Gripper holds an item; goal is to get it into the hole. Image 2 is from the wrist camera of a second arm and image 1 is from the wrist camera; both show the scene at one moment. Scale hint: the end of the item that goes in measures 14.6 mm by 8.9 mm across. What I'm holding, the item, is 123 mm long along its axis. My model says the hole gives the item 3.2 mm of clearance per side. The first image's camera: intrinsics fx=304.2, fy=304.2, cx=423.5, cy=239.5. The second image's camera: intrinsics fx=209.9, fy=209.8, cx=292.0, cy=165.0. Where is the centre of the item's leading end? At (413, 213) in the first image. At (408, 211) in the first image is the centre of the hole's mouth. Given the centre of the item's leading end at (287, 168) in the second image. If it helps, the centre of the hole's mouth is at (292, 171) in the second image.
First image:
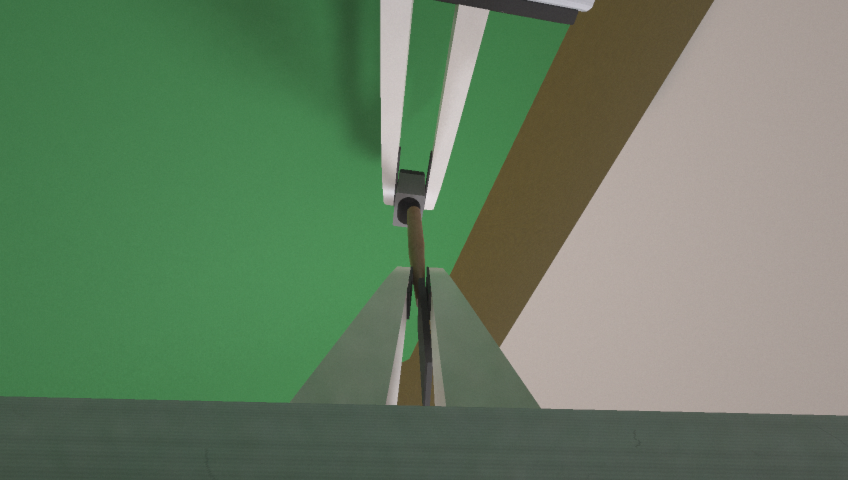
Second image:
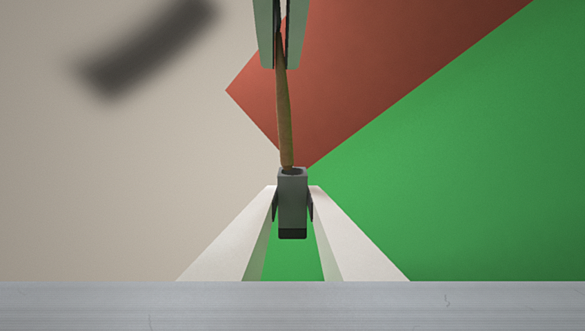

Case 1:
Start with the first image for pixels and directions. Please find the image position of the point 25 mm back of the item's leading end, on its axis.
(415, 233)
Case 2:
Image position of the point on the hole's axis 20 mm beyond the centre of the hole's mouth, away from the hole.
(407, 226)
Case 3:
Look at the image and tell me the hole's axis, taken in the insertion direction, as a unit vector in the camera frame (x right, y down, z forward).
[-0.01, -0.55, 0.84]
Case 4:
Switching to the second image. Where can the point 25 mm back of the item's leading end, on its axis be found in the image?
(284, 132)
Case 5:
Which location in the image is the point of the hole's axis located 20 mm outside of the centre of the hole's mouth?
(292, 142)
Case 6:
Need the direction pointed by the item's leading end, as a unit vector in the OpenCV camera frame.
[0.06, 0.97, 0.23]
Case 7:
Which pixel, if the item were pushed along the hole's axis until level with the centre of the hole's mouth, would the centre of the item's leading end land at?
(287, 171)
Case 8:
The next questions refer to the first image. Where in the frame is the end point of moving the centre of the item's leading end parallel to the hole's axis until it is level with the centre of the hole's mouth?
(413, 212)
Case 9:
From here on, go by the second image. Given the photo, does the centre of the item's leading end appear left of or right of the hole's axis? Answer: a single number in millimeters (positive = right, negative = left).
-3.5
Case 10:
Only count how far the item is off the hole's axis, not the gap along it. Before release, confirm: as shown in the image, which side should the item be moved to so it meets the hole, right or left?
Right
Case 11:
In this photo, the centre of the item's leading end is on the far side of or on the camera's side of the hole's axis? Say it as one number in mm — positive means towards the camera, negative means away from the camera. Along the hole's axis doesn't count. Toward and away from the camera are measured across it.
-0.1
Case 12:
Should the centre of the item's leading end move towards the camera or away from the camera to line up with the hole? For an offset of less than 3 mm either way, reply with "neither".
neither
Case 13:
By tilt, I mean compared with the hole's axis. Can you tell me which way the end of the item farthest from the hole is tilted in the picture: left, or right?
Left
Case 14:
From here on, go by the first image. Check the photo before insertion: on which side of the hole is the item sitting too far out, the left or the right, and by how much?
The right, 3.4 mm
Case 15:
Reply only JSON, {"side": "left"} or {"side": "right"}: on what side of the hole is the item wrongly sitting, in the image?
{"side": "right"}
